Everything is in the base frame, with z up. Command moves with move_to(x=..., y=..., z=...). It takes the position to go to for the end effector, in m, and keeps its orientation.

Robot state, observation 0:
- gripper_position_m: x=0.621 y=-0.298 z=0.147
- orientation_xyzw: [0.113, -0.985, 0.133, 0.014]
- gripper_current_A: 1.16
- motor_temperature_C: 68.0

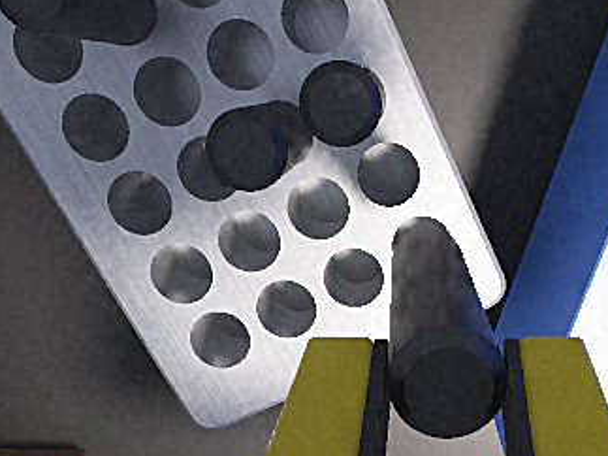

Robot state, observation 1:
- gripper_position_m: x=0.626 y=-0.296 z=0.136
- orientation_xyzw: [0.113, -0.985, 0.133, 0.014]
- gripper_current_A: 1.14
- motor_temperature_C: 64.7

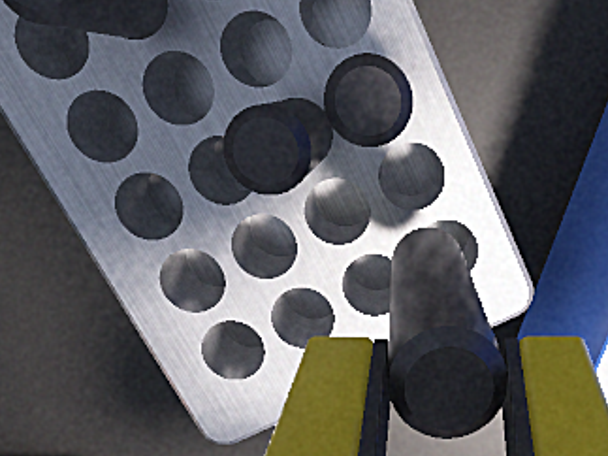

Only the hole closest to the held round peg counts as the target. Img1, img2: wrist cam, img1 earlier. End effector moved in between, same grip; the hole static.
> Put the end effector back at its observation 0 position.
move_to(x=0.621, y=-0.298, z=0.147)
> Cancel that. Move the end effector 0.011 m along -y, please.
move_to(x=0.626, y=-0.307, z=0.136)
